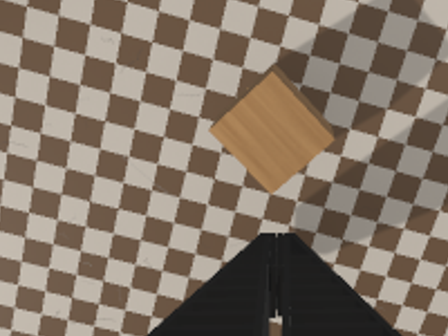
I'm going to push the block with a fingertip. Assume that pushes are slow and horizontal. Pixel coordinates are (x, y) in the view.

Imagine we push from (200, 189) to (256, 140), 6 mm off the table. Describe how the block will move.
It slides along with almost no turn.
